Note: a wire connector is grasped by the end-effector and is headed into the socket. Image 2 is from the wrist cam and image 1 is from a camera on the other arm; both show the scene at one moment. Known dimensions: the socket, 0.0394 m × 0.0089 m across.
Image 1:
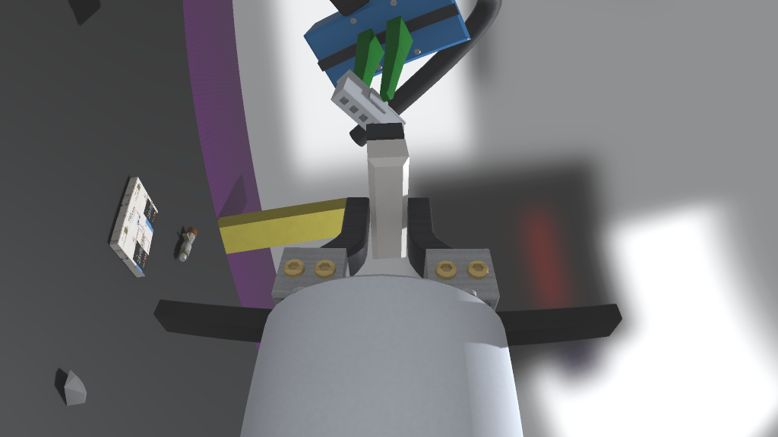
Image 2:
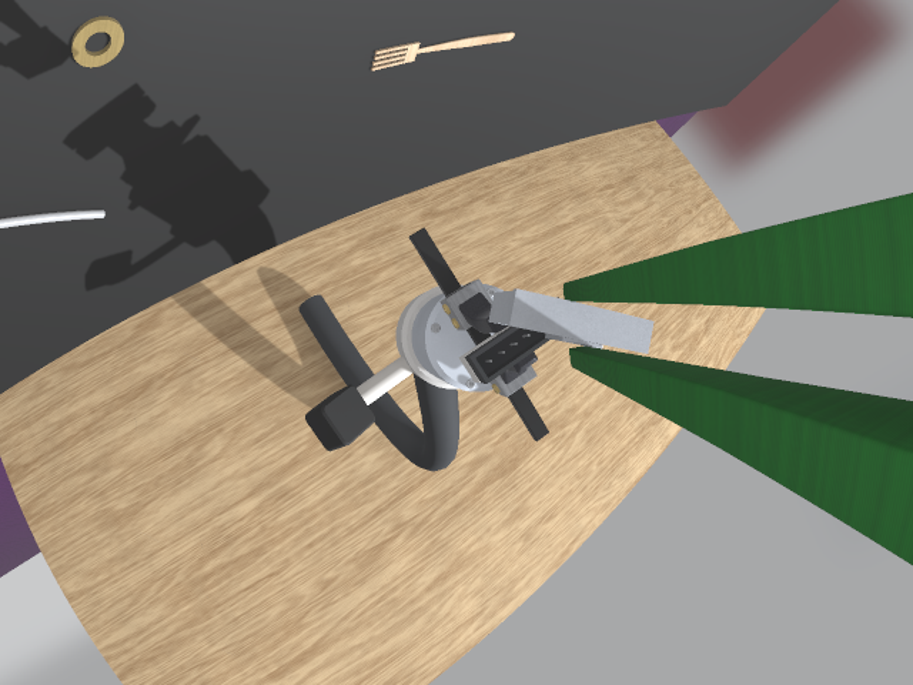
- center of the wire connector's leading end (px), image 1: (367, 122)
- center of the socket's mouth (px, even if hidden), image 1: (384, 174)
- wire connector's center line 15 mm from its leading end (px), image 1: (371, 107)
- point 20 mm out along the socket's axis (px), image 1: (381, 147)
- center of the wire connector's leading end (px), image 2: (553, 319)
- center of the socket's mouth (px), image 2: (523, 339)
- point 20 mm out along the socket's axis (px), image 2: (542, 336)
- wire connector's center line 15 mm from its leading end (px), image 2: (575, 322)
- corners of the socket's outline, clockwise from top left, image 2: (475, 358), (557, 302), (569, 321), (488, 378)
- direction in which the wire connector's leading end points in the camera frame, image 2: [-0.20, -0.08, 0.98]
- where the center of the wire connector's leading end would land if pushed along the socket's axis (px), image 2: (512, 329)
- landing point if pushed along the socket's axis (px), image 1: (370, 171)
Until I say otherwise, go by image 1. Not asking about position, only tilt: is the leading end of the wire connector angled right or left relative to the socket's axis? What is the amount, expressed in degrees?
7 deg left
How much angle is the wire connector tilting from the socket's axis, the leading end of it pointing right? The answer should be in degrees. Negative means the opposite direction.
-7
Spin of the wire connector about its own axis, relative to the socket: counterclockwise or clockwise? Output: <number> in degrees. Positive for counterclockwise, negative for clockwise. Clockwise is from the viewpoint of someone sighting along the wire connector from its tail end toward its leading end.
-43
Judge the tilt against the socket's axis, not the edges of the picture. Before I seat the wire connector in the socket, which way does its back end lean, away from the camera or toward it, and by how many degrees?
Toward the camera, by 3 degrees.
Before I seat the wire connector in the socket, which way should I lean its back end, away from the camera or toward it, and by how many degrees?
Away from the camera, by 3 degrees.
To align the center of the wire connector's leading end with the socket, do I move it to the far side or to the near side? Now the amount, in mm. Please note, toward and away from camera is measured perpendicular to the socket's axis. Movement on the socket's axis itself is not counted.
2 mm to the far side
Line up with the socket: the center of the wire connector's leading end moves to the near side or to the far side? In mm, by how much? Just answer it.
2 mm to the far side
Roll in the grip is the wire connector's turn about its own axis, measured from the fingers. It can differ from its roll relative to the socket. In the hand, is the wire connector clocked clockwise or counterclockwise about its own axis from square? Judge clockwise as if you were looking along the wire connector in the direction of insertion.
clockwise
